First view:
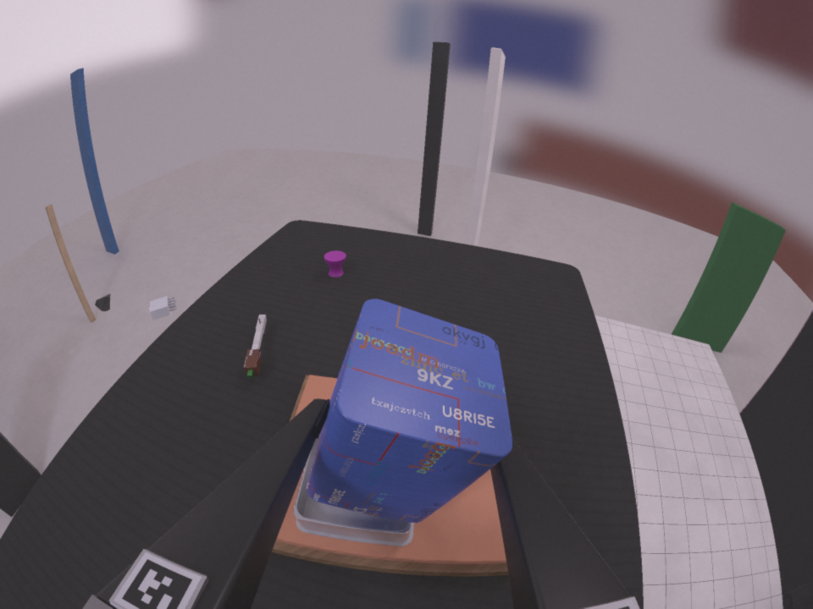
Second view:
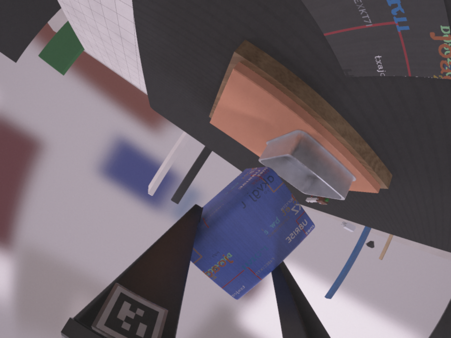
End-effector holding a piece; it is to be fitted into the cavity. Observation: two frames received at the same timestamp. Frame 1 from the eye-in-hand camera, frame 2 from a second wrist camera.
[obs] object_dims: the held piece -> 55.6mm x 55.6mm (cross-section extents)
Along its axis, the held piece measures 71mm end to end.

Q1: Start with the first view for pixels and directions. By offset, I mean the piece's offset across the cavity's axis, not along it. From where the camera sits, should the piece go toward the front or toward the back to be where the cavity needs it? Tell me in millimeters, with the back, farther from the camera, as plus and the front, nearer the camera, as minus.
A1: +1.8 mm

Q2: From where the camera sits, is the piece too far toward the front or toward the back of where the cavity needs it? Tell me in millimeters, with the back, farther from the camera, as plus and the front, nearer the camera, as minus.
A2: -1.8 mm

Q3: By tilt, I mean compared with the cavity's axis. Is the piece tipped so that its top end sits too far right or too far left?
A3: right

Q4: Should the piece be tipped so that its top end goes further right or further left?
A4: left

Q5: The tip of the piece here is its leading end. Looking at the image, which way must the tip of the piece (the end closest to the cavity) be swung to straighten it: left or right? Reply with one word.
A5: right

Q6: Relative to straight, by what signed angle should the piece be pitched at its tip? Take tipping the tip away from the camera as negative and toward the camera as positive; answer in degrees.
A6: +4°

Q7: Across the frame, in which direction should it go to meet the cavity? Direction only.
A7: left

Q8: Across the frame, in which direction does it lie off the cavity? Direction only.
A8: right
